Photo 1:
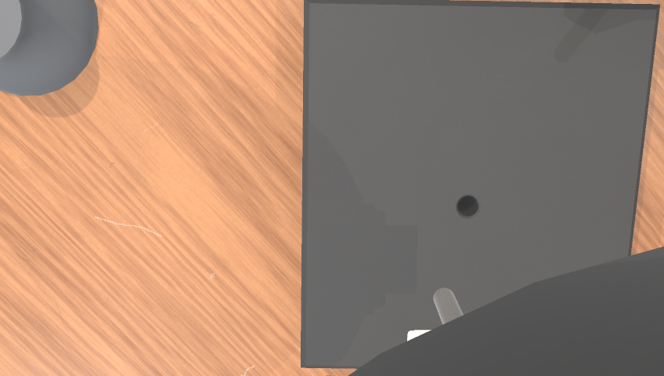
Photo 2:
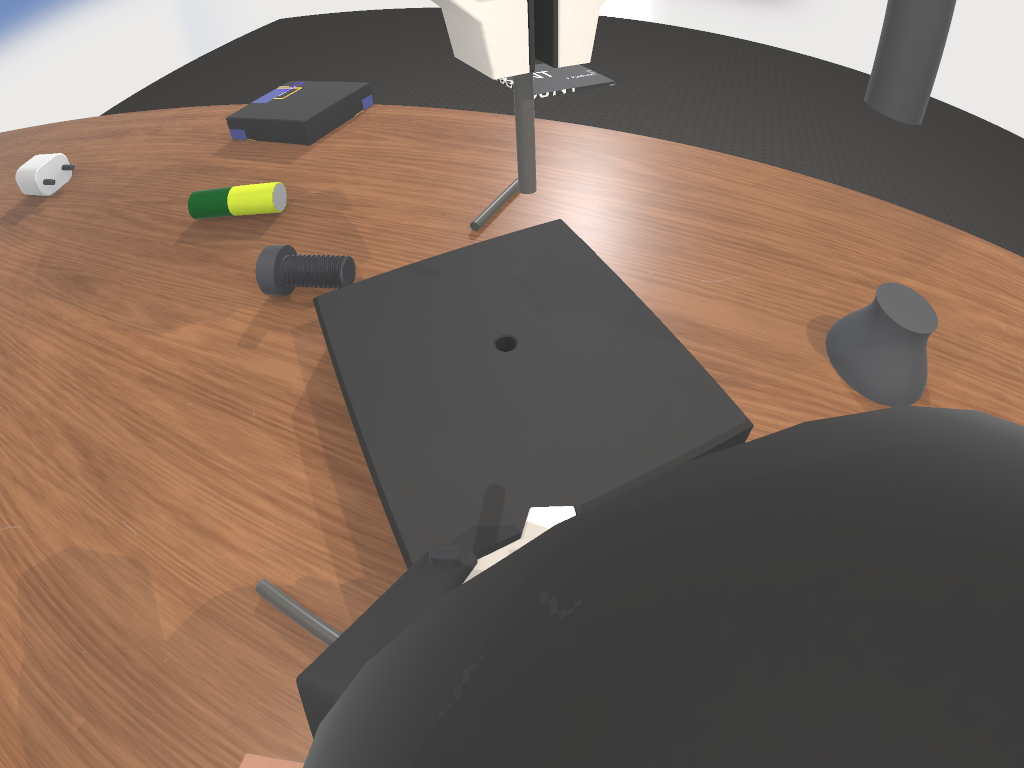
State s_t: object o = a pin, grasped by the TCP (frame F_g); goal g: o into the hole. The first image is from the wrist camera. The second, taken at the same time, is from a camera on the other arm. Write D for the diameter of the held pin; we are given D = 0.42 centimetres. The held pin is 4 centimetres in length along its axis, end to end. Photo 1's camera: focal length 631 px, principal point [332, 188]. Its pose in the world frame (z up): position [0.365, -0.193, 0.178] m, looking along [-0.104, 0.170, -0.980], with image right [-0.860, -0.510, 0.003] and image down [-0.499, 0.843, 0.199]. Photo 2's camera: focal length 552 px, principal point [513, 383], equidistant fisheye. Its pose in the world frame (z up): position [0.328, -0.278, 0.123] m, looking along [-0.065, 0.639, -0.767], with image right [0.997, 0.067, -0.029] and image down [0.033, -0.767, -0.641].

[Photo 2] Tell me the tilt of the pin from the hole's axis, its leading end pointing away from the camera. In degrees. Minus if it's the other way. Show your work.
If it were straight, the pin would be seen about 60° from end-on
It's seen about 62° from end-on
Its rear end leans 62 - 60 = 2° away from the camera, so its leading end points toward the camera
So: -2

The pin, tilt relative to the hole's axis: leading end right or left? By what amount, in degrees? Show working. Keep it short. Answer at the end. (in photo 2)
Leading end at [527, 190]
20 mm back along its center line: [524, 110]
If it were straight, that would be at [526, 112]
The difference has a component of 1.6 px left
At about 4.65 px/mm, that's 1.6 / 4.65 = 0.3 mm
Its rear end leans asin(0.3 / 20) = 1° that way, so its leading end points right
So: Right, 1°

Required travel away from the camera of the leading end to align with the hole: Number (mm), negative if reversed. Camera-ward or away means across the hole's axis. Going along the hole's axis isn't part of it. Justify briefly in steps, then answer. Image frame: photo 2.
Photo 2: leading end at [527, 190], hole at [505, 342]
Photo 1: leading end at [443, 297], hole at [468, 206]
Let g be the gap along the axis, d the offset away from photo 2's camera, and s the offset to the right in photo 2
s ≈ 6.6 mm
In photo 2 it looks 35.8 mm out along the axis: 0.7 g + 0.72 d - 0.02 s = 35.8
In photo 1 it looks -16.1 mm across the axis (right is positive): -0.94 d - 0.35 s = -16.1
Solving: g = 36.2 mm, d = 14.7 mm
So: -14.7
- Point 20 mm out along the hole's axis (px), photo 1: [487, 226]
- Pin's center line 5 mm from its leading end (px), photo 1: [448, 308]
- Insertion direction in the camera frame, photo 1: [0.00, -0.20, 0.98]
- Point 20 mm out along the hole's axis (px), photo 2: [502, 283]
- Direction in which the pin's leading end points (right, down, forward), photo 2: [0.05, 0.67, 0.74]
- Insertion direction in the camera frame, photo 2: [0.03, 0.64, 0.77]
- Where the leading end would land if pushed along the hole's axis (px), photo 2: [529, 304]
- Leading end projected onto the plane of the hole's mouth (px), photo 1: [418, 245]

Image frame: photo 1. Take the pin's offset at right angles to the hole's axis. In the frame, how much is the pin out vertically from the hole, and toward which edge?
10.3 mm, toward the bottom edge

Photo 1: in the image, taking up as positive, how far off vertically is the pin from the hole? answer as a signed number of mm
-10.3 mm
